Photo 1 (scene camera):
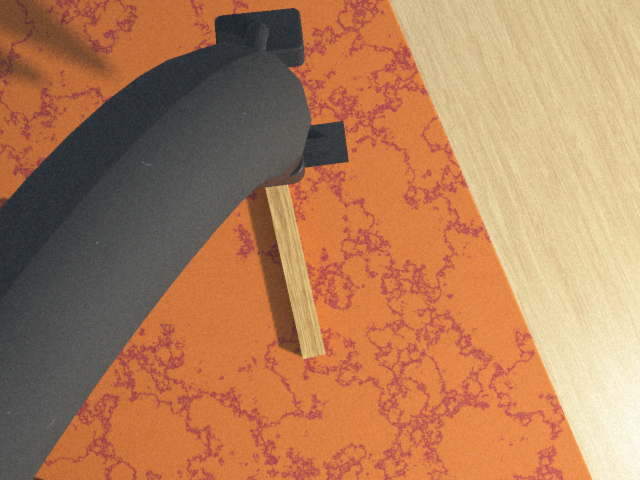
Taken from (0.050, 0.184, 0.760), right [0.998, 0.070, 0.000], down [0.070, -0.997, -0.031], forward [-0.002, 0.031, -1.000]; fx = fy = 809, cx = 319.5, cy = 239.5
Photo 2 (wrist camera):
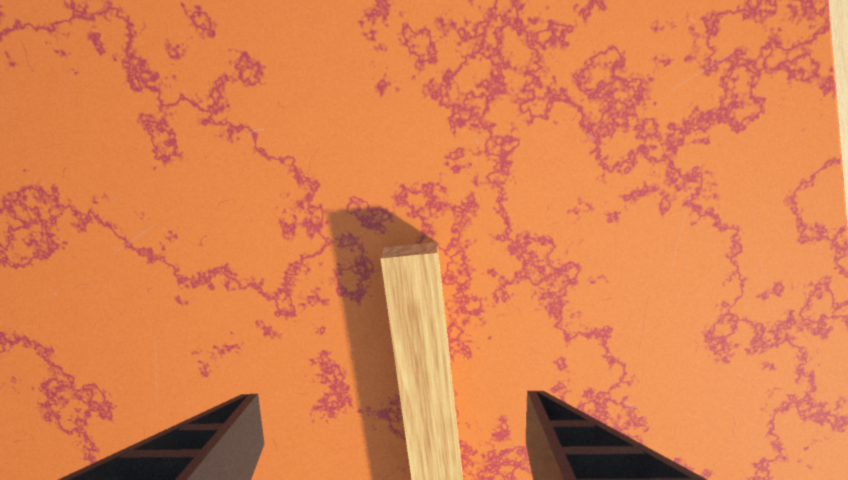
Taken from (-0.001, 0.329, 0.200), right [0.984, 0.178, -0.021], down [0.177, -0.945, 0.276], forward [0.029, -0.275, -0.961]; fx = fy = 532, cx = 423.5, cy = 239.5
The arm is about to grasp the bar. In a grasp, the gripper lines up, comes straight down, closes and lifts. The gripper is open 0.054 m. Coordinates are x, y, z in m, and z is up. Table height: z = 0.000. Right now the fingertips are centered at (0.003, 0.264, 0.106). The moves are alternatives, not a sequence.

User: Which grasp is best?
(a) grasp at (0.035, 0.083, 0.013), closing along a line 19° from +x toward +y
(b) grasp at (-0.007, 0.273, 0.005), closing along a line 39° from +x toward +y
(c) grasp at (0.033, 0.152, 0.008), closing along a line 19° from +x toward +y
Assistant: (c)

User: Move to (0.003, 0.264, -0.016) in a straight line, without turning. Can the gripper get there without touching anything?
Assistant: No.

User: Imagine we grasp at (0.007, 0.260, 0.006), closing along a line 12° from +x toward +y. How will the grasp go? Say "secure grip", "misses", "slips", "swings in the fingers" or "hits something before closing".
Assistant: secure grip

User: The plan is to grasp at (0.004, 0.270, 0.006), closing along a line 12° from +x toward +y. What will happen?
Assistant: It's held firmly, and lifts cleanly.

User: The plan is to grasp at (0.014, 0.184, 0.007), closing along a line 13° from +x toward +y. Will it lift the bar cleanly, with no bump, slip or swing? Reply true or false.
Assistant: true

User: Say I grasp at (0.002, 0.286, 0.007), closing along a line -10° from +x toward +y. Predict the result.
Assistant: The fingers miss it, and close on air.
